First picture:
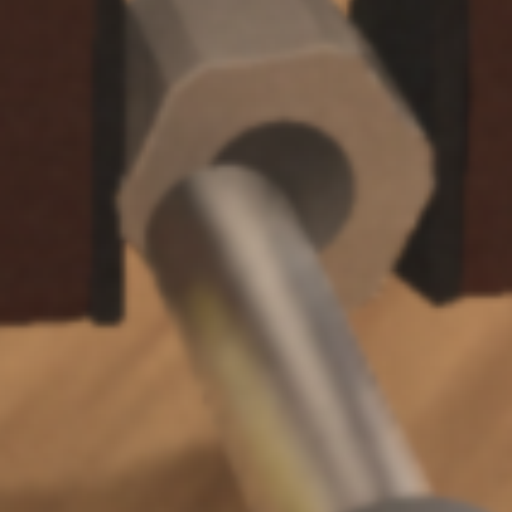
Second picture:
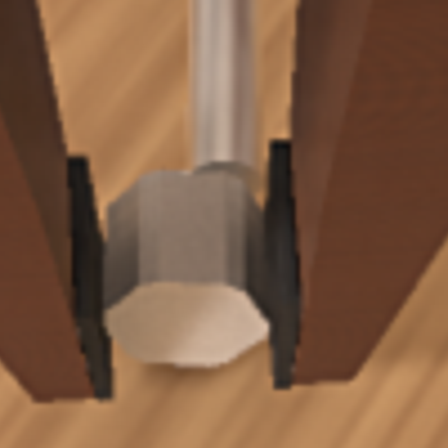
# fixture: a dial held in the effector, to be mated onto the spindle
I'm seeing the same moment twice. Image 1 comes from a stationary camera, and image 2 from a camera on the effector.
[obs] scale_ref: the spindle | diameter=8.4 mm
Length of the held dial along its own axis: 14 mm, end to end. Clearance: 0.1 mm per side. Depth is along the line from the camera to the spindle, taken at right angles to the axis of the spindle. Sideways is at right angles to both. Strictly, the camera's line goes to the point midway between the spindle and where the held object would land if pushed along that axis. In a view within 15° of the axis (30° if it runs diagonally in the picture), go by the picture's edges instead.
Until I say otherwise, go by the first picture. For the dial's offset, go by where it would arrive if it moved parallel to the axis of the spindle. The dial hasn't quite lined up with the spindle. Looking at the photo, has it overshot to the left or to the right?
It has overshot to the right.

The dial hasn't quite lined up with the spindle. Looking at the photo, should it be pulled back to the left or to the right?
It should be pulled back to the left.

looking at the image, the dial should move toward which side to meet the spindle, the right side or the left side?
the left side
